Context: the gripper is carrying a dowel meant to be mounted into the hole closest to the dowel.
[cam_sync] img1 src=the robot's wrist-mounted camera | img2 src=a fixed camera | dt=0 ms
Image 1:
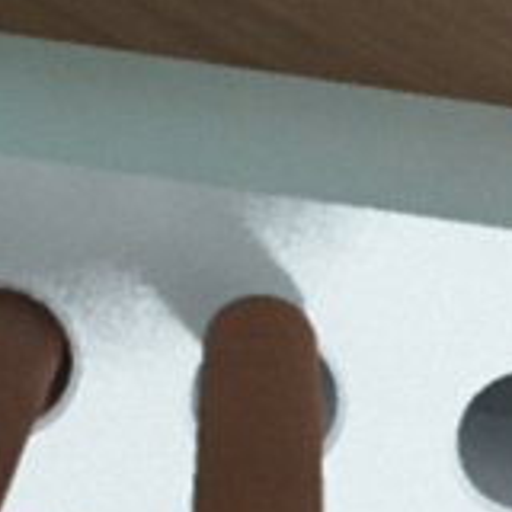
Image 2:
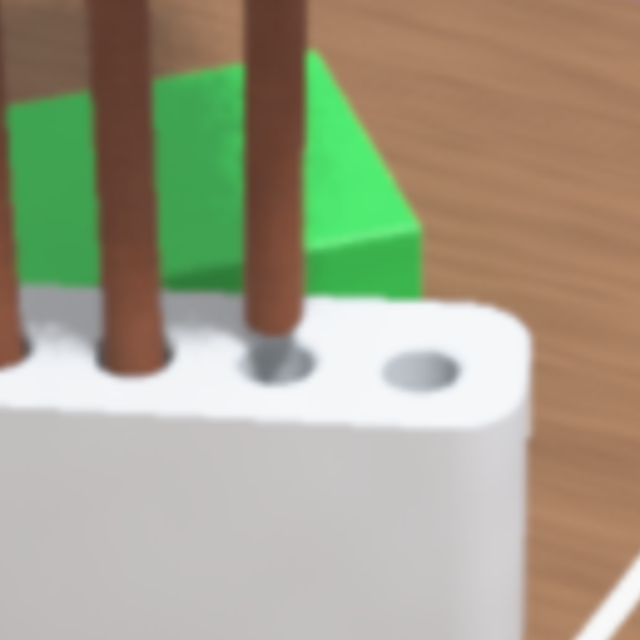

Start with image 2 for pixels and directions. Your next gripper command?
Tilt the dowel's rear end 8 degrees further from the camera, pivoting on its tip. Move the dowel 4.6 mm nearer to the camera. Then push it straight in.
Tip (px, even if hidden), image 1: (260, 343)
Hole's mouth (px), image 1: (263, 402)
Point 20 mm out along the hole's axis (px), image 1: (254, 506)
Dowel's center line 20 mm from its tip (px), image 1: (257, 488)
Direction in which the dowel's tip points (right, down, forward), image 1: [0.07, -0.38, 0.92]
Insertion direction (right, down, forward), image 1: [0.09, -0.25, 0.96]
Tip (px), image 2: (273, 320)
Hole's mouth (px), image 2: (276, 360)
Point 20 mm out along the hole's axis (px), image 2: (273, 220)
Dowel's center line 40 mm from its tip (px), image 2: (275, 59)
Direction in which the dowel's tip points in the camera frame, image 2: [0.04, 0.66, 0.75]
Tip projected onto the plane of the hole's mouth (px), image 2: (274, 338)
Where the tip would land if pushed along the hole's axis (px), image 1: (261, 332)
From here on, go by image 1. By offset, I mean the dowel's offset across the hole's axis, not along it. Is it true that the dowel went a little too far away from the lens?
No
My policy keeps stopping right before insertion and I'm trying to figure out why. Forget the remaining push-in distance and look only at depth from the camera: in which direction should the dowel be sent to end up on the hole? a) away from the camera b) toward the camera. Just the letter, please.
a
